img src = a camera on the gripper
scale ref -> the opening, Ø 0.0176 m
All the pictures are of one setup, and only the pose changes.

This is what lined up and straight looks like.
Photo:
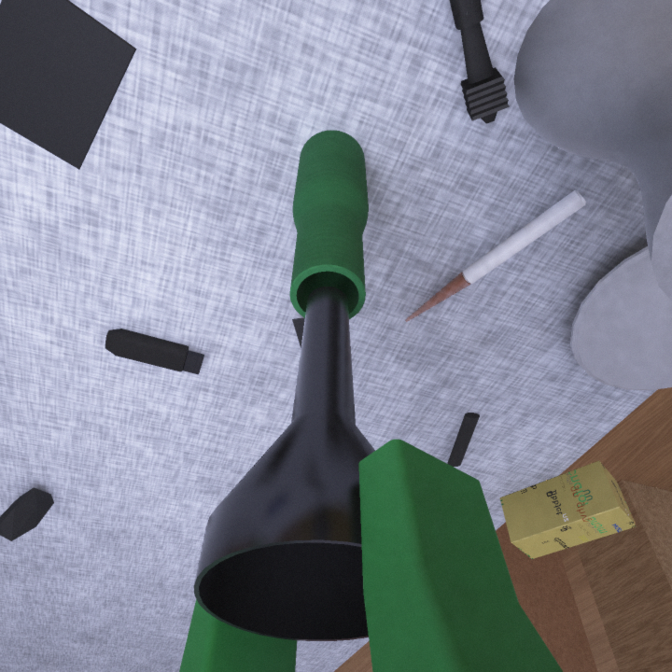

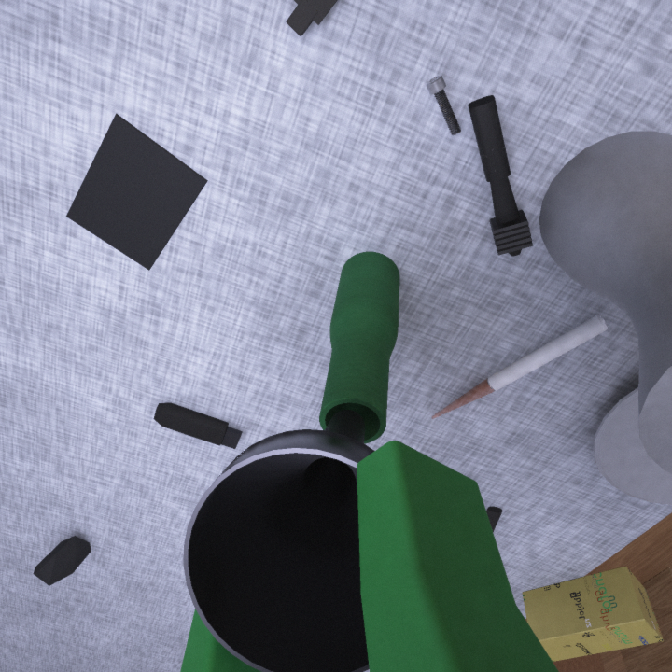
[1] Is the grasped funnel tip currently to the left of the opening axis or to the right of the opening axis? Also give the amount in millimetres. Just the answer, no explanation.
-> Left, 1.4 mm
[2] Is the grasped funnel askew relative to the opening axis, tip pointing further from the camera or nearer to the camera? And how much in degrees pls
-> Further, 30 degrees
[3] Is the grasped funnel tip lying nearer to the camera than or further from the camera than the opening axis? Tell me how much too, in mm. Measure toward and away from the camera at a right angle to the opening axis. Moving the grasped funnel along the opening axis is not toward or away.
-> Nearer, 0.9 mm
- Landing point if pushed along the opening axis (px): (348, 420)
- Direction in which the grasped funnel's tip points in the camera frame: [0.10, -0.10, 0.99]

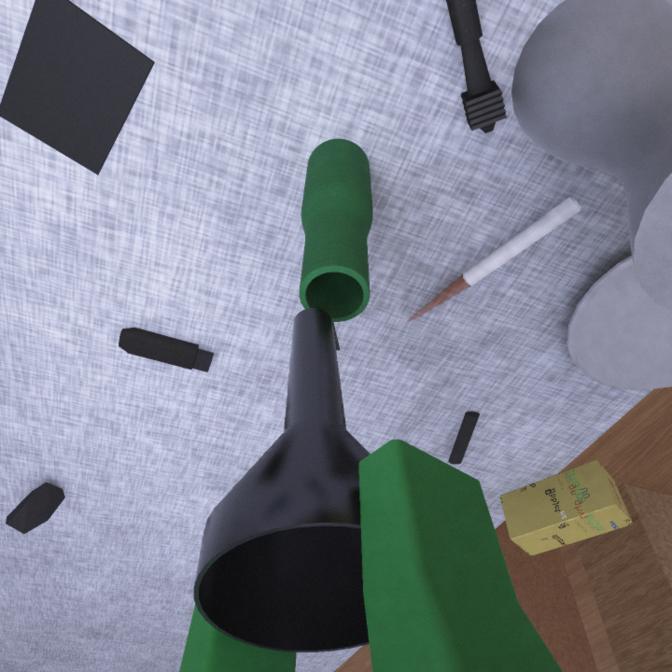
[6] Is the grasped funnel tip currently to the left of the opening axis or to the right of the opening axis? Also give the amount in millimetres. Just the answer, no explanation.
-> Left, 5.9 mm
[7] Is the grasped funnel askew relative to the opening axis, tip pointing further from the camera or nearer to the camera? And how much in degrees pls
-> Further, 6 degrees
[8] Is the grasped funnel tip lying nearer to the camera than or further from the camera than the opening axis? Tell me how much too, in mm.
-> Further, 2.0 mm
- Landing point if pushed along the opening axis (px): (314, 299)
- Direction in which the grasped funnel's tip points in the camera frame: [-0.06, -0.57, 0.82]

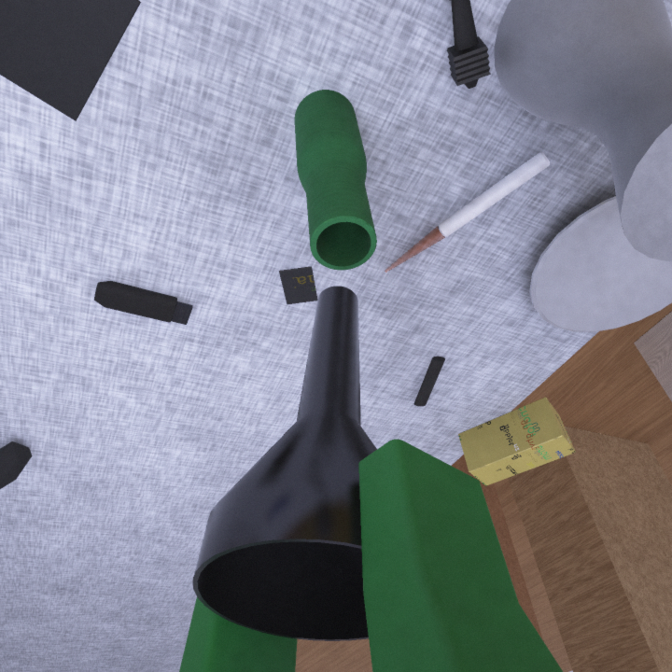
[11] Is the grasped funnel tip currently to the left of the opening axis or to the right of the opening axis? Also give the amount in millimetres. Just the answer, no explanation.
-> Left, 4.0 mm
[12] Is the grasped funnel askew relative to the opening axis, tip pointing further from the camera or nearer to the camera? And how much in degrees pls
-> Further, 5 degrees
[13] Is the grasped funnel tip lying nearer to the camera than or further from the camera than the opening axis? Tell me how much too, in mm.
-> Nearer, 2.4 mm
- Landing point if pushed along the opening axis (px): (330, 240)
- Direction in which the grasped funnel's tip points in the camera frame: [0.04, -0.66, 0.75]
